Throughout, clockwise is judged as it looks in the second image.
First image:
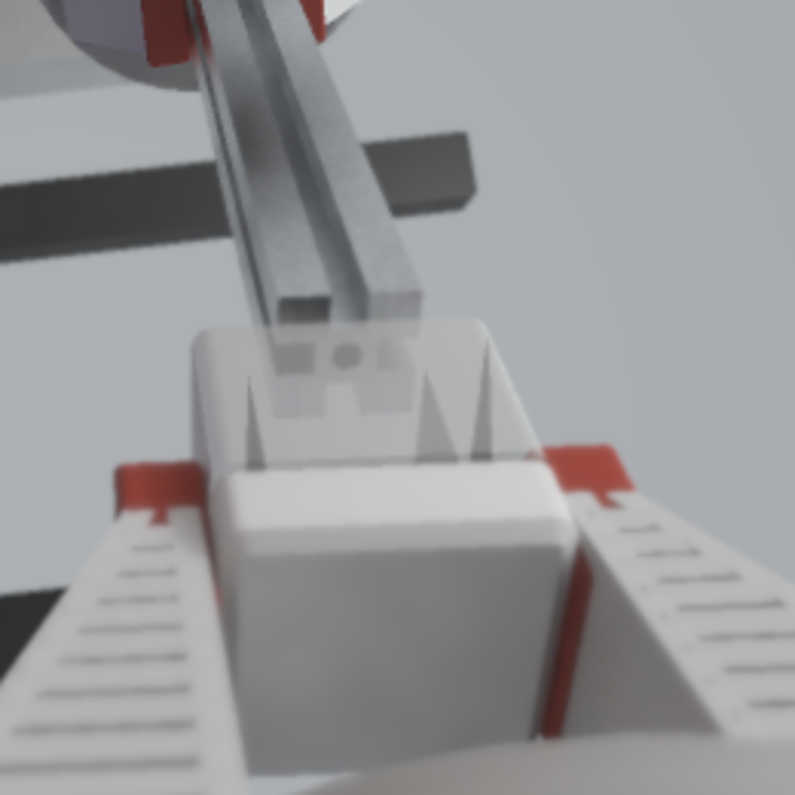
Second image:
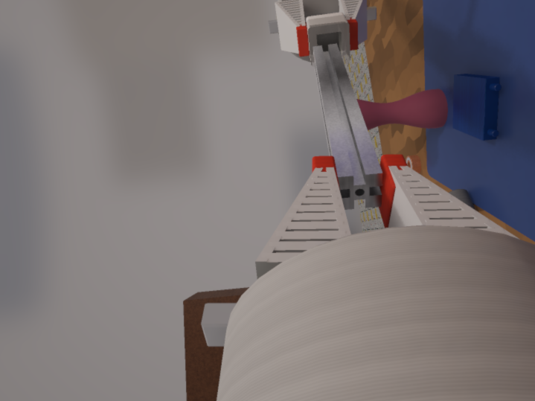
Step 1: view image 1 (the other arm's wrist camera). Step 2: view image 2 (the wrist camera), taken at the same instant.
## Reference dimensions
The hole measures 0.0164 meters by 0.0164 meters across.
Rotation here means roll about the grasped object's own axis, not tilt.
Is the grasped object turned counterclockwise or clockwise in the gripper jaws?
Counterclockwise
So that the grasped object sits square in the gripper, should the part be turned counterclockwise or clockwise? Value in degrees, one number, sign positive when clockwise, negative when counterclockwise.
5
